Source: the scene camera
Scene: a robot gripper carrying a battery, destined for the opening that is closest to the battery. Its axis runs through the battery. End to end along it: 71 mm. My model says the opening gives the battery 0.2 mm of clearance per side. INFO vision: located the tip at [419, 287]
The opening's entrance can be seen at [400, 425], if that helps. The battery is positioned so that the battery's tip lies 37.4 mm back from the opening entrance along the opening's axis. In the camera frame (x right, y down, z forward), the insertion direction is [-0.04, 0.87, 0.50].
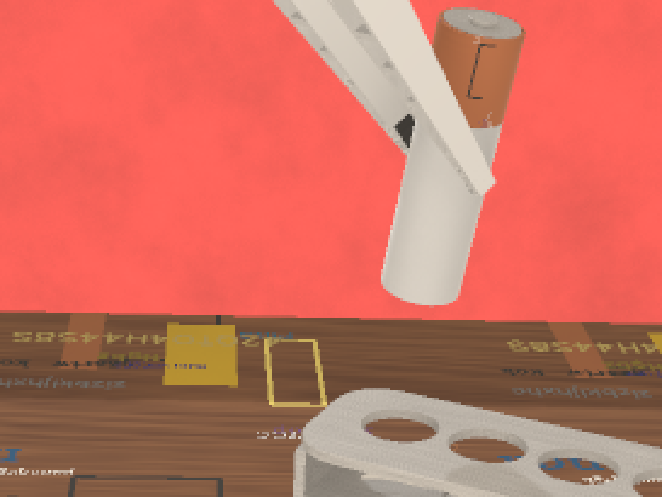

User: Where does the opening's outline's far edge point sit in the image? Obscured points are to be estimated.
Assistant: [401, 409]
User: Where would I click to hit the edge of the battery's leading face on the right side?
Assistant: [458, 294]
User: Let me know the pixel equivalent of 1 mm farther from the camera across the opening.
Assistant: 1.5
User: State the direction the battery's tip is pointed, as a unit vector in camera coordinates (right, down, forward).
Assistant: [-0.16, 0.78, 0.61]
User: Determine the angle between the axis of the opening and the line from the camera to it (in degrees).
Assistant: 66
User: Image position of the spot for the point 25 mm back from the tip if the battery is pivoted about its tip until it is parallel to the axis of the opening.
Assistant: [427, 193]
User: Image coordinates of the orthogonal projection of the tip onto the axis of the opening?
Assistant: [410, 293]
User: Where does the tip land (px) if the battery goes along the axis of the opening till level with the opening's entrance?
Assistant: [408, 417]
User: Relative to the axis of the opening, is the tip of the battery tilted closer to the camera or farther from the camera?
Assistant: farther
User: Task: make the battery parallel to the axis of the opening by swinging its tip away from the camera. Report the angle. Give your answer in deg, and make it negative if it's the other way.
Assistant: -7
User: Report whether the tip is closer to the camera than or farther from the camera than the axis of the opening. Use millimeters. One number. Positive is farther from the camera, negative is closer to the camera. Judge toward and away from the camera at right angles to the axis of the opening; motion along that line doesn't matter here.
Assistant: 5.6
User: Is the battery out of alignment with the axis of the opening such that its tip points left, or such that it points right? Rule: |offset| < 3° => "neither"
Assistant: left
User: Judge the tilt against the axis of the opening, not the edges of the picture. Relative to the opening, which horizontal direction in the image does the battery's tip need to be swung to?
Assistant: Right
